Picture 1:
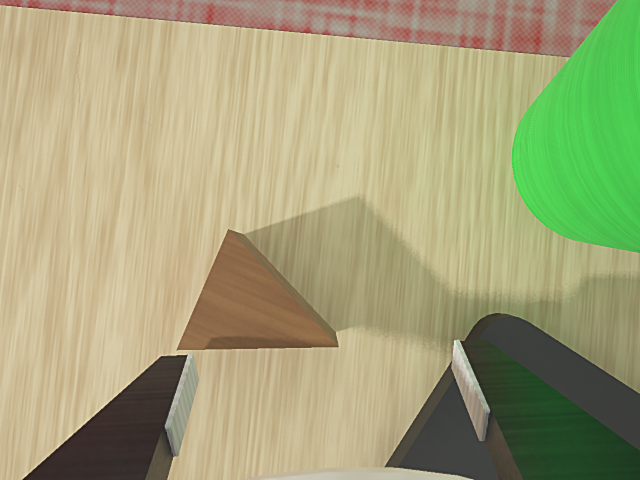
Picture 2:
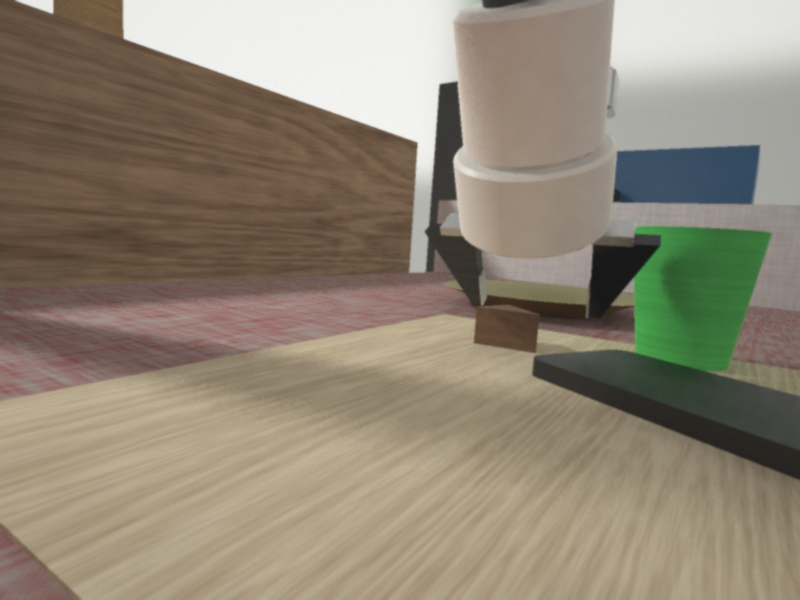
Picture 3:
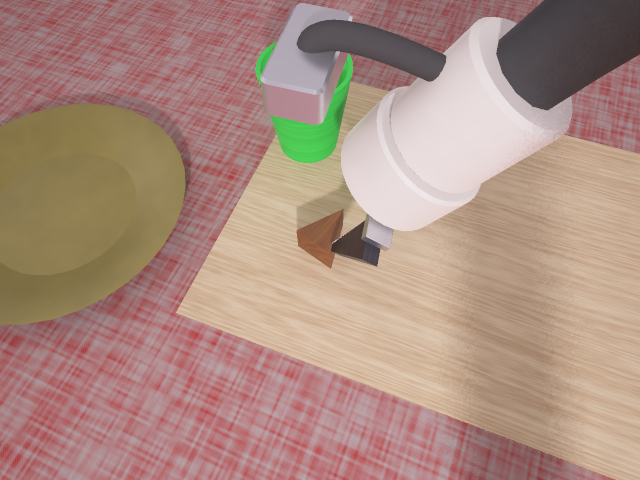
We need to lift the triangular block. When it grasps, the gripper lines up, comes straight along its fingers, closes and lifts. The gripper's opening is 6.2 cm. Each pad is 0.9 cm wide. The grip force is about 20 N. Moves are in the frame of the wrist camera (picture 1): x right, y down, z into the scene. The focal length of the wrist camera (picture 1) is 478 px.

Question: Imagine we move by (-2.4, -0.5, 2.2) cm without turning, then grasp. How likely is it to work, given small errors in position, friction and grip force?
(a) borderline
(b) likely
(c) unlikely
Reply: b
